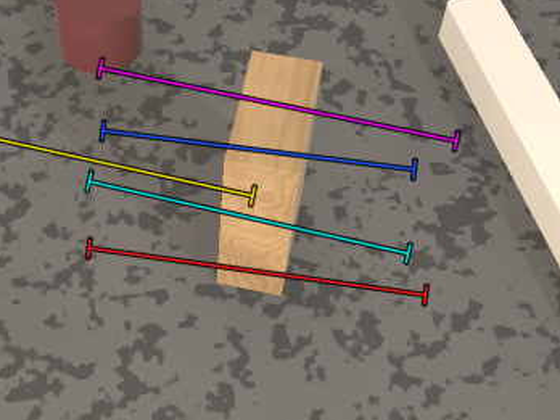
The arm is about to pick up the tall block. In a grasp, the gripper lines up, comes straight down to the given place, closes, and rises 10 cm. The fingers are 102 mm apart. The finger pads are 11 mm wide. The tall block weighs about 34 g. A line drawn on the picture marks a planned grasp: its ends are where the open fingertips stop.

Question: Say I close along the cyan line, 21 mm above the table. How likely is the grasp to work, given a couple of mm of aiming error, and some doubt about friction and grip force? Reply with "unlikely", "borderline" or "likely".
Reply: likely
